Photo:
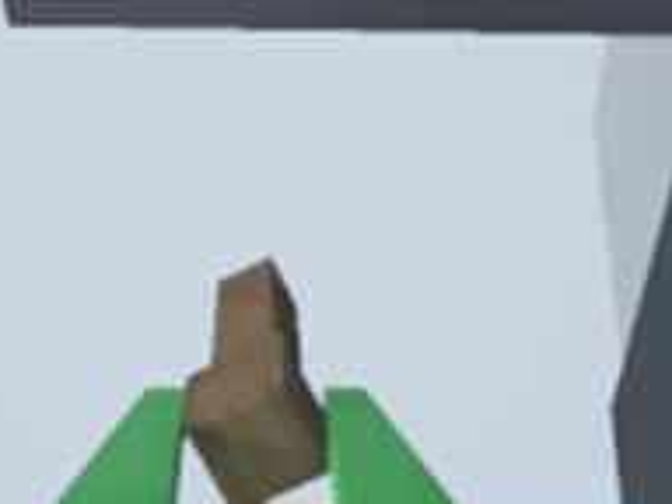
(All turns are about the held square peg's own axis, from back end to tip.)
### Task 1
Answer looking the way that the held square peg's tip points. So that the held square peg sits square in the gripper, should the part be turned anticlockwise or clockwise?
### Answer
Clockwise
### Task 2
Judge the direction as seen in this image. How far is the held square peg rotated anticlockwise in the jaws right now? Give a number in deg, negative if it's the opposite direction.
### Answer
27
